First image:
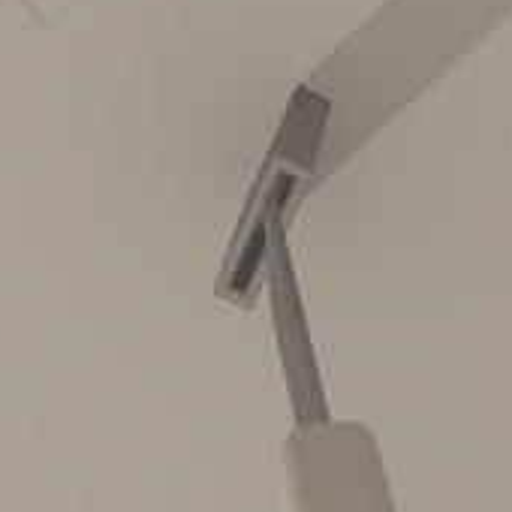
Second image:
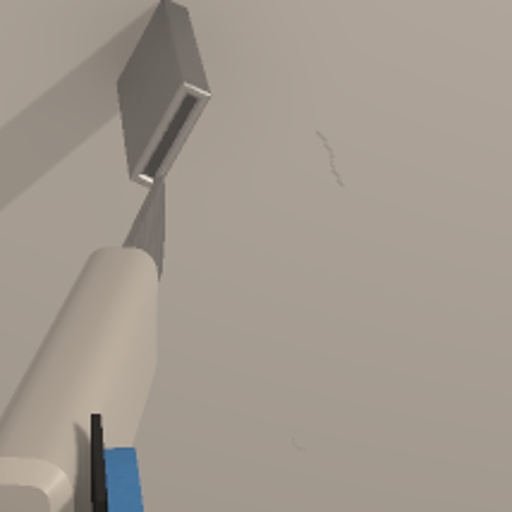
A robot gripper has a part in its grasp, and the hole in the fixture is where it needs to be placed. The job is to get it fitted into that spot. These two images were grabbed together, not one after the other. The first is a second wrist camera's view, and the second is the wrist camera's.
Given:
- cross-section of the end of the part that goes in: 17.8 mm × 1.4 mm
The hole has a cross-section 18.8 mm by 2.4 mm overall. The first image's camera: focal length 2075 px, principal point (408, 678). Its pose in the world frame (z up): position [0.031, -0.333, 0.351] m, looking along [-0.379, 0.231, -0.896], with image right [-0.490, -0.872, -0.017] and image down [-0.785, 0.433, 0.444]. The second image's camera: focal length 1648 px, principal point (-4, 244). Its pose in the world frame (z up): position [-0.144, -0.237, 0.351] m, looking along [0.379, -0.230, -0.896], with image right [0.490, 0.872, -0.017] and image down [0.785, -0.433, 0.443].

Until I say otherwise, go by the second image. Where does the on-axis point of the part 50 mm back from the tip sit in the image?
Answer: (133, 285)
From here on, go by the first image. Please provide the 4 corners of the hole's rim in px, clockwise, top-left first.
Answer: (280, 171), (295, 179), (244, 294), (229, 287)
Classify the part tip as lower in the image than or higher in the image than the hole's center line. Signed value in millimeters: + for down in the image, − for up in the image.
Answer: -6
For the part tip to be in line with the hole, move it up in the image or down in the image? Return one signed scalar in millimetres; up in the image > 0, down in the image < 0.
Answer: -6
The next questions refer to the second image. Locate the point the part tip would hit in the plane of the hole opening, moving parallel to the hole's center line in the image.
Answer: (155, 167)
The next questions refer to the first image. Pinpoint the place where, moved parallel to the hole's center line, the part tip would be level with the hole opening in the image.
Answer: (278, 190)
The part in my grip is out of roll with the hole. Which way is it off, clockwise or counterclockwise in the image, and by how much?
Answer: Counterclockwise, by 27°.
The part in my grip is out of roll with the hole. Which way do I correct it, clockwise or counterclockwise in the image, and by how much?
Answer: Clockwise, by 27°.
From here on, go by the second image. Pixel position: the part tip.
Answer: (163, 214)
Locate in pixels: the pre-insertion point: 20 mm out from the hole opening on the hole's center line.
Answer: (178, 179)
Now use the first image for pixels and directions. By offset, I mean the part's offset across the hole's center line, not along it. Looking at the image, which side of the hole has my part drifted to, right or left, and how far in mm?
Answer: Right, 3 mm
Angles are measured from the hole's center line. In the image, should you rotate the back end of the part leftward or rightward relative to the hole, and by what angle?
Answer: Leftward, 10°
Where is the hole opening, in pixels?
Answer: (261, 234)
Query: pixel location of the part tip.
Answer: (266, 228)
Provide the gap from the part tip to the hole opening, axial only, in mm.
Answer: 22 mm
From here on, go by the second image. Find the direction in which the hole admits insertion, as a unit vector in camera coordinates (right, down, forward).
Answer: [0.02, -0.44, 0.90]
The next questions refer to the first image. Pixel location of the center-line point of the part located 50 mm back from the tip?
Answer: (311, 421)
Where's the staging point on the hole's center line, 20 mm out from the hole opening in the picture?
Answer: (250, 271)
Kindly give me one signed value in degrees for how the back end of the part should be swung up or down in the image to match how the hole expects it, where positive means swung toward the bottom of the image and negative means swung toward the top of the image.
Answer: -12°
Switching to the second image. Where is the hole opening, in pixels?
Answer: (169, 138)
